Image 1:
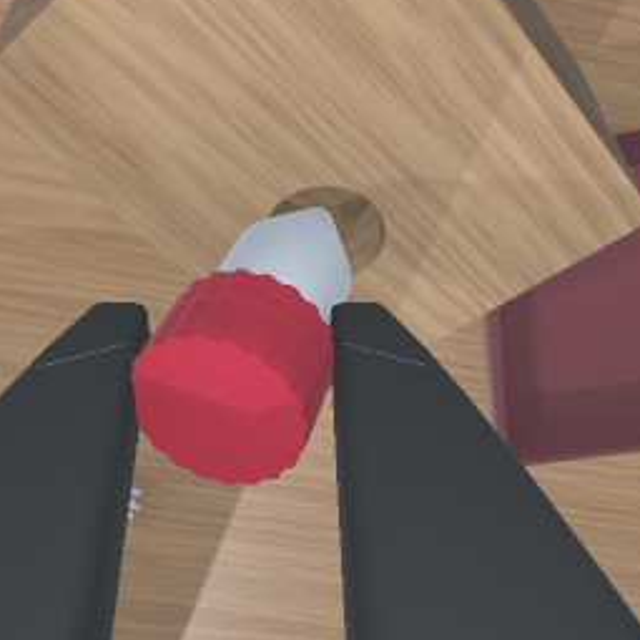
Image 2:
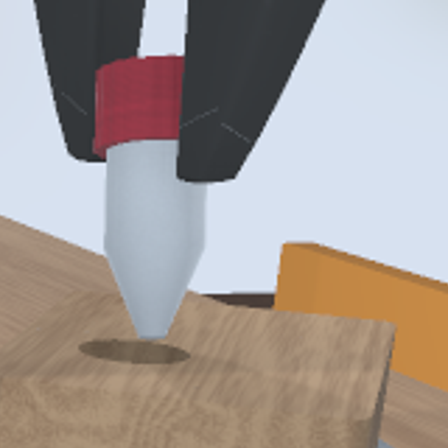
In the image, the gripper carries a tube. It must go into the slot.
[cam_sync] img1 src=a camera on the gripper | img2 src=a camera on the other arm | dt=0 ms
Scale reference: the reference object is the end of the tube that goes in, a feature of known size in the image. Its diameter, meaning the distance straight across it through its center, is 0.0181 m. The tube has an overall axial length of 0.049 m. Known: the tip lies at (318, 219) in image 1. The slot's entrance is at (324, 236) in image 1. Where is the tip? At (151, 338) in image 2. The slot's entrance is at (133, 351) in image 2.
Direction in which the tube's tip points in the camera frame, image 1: [0.28, -0.57, 0.77]
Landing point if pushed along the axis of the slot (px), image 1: (318, 212)
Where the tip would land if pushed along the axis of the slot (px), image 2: (150, 348)
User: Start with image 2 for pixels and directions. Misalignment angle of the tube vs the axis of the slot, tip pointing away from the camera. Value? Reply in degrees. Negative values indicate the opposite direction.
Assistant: -17.8
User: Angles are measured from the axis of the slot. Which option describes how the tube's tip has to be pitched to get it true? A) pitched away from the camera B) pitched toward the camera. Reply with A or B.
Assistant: A
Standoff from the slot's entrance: 2 mm
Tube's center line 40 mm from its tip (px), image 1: (238, 369)
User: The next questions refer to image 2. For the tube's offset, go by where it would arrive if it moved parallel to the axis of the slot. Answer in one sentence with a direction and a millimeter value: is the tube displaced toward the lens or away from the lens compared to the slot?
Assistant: It is displaced 4 mm away from the lens.
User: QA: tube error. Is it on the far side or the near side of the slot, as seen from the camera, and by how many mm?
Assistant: Far side, 4 mm
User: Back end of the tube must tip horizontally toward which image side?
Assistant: Right
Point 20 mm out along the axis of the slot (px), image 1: (329, 320)
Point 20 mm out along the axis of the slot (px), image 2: (145, 241)
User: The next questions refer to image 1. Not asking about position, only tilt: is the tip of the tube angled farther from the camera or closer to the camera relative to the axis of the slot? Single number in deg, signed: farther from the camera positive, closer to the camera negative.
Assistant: 9.4
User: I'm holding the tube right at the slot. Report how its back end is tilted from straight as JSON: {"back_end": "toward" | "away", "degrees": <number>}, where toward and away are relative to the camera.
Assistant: {"back_end": "toward", "degrees": 9.4}
